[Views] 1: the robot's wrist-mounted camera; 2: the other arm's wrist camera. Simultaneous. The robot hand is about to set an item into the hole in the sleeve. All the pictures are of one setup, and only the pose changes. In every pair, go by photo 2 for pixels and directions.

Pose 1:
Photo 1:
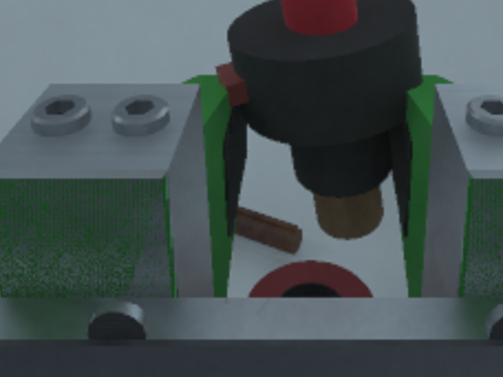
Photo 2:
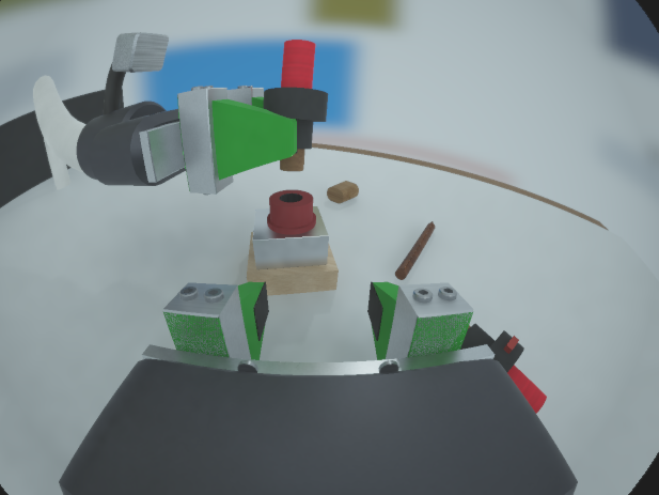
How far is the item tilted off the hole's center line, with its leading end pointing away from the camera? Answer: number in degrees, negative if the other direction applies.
-7.6
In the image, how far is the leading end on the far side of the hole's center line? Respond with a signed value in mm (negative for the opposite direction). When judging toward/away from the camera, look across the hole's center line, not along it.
-8
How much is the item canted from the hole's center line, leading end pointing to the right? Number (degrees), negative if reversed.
-2.9
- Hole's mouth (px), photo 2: [291, 197]

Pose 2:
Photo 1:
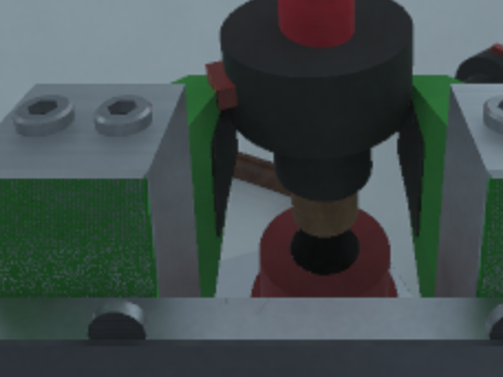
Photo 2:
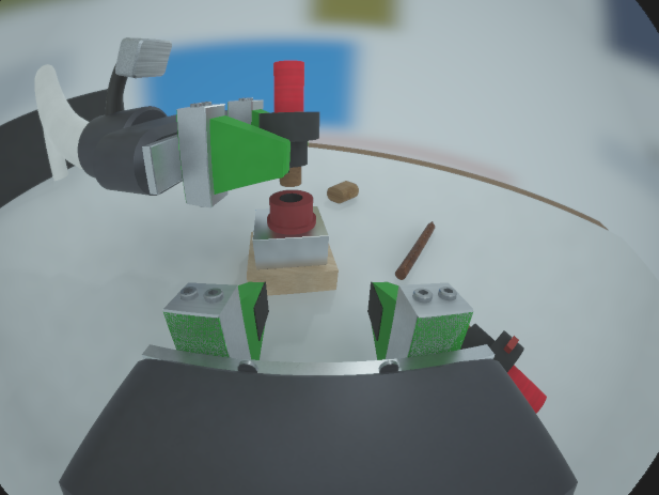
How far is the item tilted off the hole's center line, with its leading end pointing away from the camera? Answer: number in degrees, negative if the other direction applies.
-2.8
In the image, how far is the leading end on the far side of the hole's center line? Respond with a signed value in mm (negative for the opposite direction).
0
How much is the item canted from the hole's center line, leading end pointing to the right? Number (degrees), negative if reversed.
1.1
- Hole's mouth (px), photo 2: [291, 197]

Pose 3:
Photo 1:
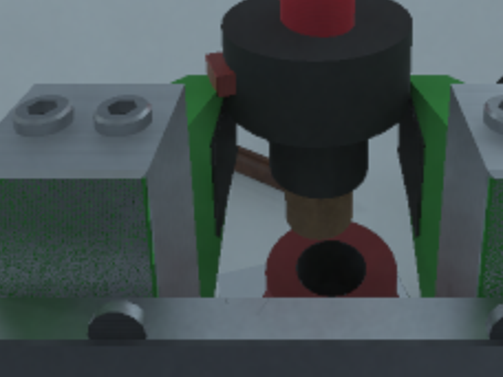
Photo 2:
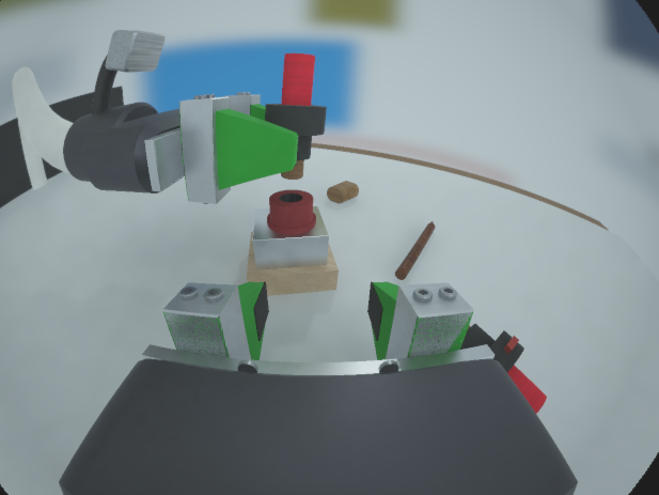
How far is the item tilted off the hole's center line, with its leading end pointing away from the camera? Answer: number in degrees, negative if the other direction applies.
0.4
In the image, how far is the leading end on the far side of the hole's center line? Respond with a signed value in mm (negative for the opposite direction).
2
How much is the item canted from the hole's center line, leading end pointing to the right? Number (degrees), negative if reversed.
-2.9
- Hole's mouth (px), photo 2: [291, 197]
